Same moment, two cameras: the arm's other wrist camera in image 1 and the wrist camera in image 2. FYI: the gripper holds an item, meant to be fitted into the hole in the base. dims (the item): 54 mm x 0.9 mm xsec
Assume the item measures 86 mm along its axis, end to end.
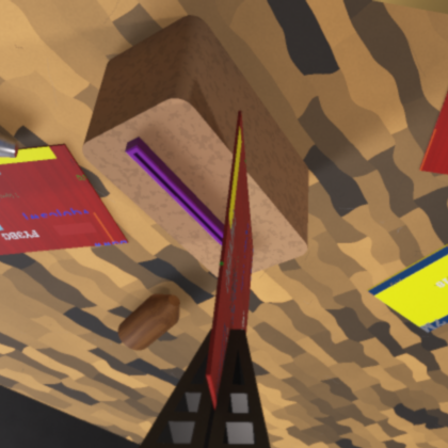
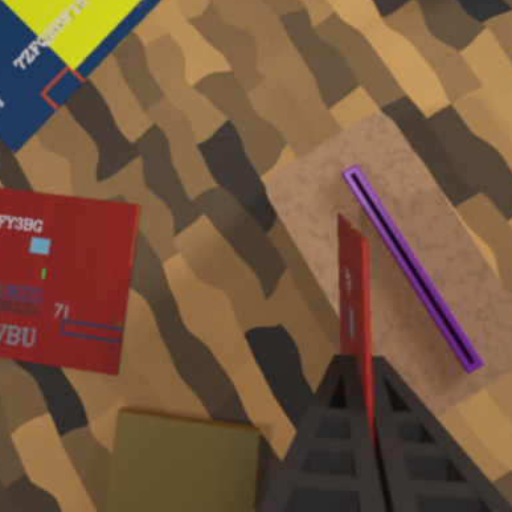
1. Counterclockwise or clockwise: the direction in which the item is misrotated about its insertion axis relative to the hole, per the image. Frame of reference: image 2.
clockwise
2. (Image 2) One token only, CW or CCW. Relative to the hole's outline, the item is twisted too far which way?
CW
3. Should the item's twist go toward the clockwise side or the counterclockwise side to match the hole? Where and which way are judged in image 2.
counterclockwise
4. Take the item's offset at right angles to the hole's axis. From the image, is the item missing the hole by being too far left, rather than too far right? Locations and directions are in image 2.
Yes
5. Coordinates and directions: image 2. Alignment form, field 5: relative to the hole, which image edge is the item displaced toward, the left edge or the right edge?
Left edge
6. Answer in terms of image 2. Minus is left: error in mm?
-18 mm
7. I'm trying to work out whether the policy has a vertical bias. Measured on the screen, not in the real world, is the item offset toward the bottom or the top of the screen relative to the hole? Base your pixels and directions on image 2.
Bottom
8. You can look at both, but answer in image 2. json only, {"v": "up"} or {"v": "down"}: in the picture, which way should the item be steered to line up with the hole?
{"v": "up"}
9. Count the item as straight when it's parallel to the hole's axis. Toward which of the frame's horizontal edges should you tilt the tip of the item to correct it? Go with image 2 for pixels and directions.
Toward the bottom edge
